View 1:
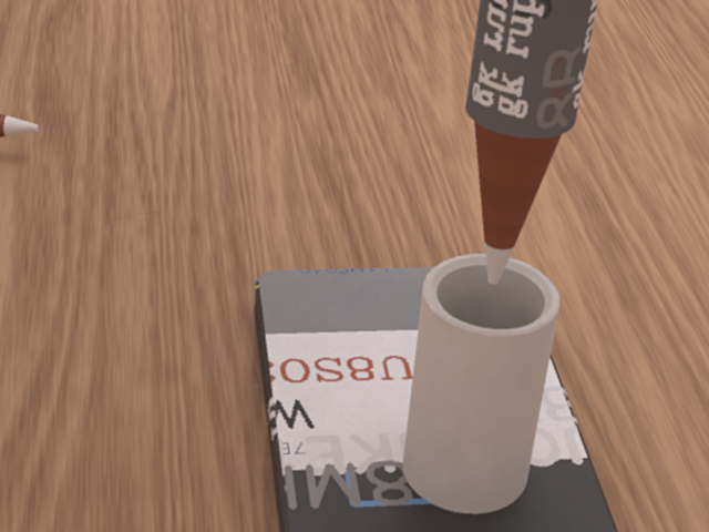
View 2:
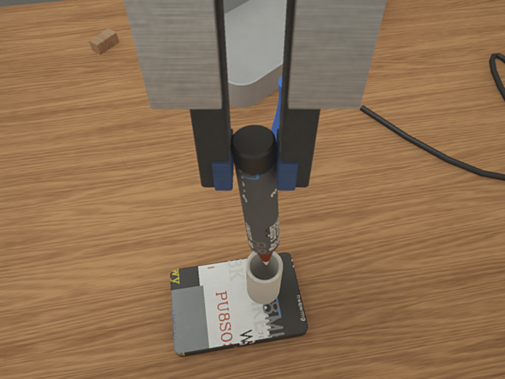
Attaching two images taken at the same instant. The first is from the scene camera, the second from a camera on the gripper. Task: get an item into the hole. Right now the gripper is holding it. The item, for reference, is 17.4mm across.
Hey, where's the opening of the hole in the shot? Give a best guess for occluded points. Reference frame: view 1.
(491, 291)

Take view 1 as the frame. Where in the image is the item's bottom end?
(493, 281)

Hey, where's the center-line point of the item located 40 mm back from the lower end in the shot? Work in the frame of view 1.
(528, 62)

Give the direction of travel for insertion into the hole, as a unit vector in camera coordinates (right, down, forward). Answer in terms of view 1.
[-0.07, 0.81, 0.58]

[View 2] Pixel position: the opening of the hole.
(264, 265)

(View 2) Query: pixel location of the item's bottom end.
(266, 263)

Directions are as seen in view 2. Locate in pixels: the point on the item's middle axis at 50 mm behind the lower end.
(262, 223)

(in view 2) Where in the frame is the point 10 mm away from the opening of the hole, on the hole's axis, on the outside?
(264, 258)

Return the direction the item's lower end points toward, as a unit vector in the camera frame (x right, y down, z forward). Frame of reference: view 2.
[0.07, 0.57, 0.82]

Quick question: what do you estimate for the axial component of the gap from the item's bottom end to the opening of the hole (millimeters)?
3.0 mm

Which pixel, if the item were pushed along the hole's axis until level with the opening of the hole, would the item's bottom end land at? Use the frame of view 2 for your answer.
(266, 265)

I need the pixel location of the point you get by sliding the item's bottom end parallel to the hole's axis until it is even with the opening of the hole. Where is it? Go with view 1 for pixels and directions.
(491, 296)

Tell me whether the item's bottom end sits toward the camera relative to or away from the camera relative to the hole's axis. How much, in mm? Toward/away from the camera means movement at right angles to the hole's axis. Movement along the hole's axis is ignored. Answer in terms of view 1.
toward, 1.2 mm

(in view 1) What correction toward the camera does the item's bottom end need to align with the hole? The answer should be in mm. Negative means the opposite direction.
-1.2

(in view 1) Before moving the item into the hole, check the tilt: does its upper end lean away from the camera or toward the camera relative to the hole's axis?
away

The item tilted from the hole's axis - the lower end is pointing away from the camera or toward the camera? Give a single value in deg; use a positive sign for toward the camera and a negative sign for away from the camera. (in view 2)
1

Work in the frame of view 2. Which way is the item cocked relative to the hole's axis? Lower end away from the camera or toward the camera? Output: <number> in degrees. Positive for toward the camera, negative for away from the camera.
1
